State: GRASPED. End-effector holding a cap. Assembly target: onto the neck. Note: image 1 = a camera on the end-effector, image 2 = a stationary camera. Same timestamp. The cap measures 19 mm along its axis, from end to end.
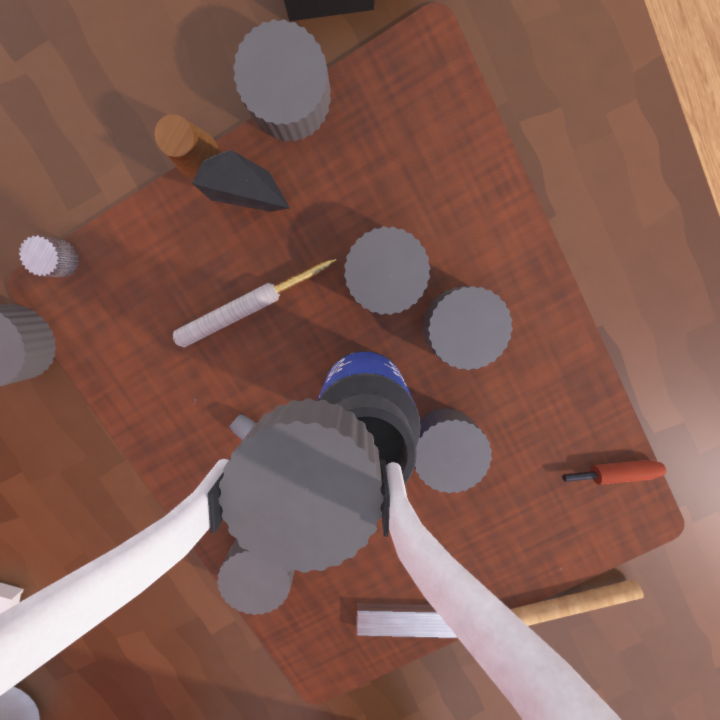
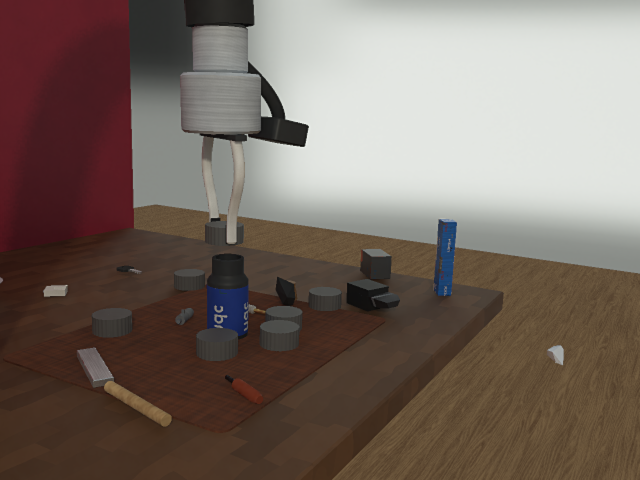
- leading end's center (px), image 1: (311, 464)
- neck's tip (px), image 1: (366, 455)
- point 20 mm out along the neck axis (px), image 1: (367, 487)
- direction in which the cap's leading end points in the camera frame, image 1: [0.00, -0.18, 0.98]
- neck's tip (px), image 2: (227, 257)
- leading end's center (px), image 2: (224, 241)
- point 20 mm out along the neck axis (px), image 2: (228, 238)
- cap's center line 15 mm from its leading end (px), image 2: (224, 227)
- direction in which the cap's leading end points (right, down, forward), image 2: [-0.04, 0.98, 0.21]
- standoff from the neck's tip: 12.6 mm
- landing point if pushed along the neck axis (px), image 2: (224, 253)
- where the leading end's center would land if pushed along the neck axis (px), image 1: (316, 447)
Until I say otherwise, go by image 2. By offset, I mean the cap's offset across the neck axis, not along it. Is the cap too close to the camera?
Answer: No.
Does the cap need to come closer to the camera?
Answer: Yes.
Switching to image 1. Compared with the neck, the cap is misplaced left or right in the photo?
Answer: Left
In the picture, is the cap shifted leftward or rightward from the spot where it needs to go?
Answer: It's shifted leftward.
